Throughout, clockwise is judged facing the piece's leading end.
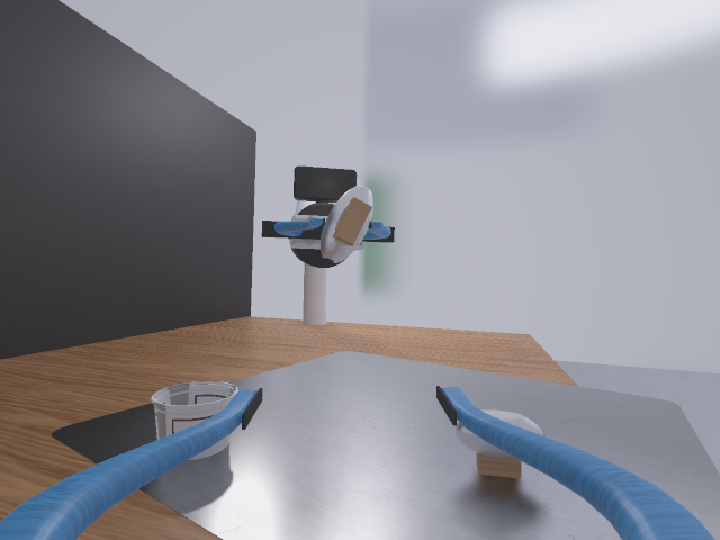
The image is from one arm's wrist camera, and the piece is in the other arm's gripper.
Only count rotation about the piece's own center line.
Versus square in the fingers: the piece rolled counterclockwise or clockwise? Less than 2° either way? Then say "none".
clockwise
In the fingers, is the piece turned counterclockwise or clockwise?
clockwise
